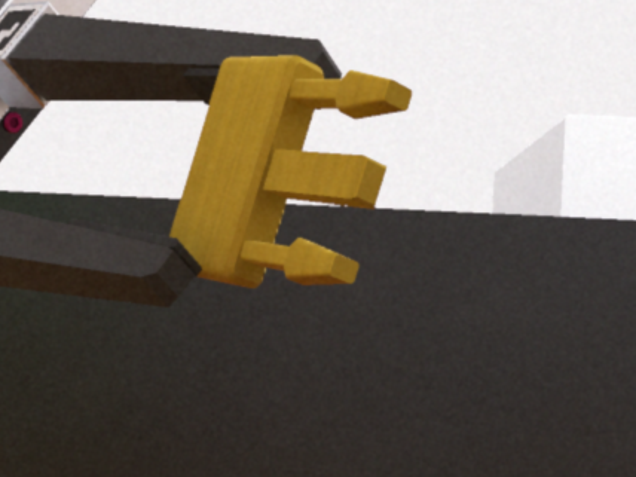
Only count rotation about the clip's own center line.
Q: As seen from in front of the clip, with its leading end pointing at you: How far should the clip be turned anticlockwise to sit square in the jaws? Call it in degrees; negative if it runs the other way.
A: -24
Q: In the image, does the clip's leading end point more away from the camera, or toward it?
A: toward
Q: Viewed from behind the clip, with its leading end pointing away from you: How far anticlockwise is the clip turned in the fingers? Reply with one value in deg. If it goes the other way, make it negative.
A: -24
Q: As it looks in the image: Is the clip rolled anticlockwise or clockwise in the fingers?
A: anticlockwise
